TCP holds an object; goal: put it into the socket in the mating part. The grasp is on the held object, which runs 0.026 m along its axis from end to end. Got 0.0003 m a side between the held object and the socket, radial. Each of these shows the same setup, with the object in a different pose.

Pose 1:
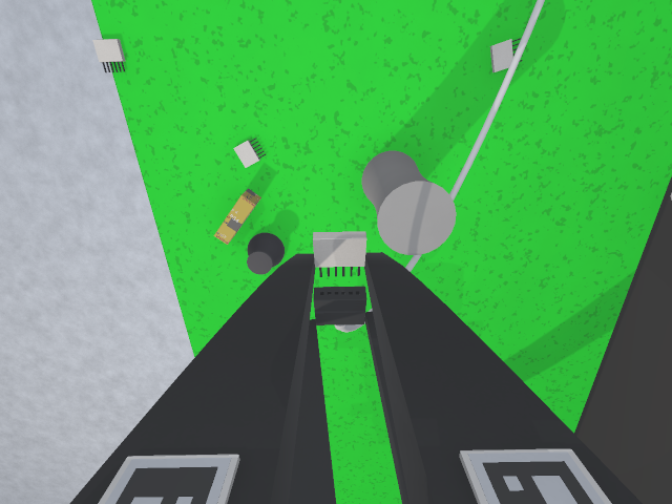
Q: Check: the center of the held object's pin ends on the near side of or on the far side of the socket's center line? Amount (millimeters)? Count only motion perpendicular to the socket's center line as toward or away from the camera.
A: 0.0 mm
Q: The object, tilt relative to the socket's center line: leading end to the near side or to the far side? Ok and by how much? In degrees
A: 0°
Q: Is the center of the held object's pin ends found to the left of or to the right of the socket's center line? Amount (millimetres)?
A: 0.0 mm

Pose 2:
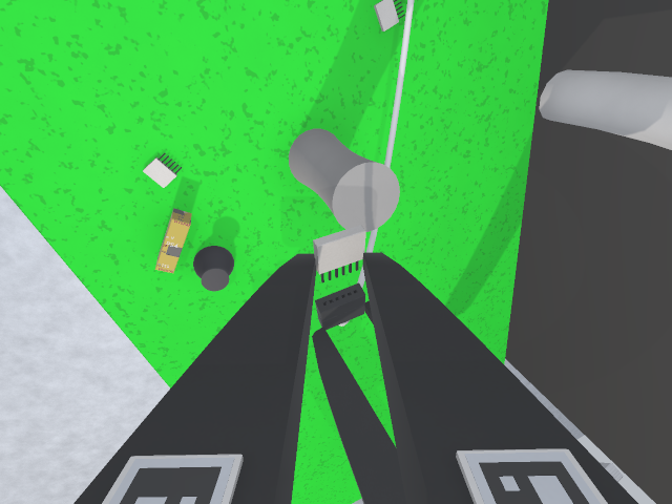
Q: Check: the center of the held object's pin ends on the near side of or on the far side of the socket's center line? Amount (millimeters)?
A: Near side, 1.9 mm
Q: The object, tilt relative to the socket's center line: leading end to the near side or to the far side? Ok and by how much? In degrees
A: Near side, 8°
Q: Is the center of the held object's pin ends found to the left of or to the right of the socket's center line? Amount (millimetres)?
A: Right, 0.5 mm
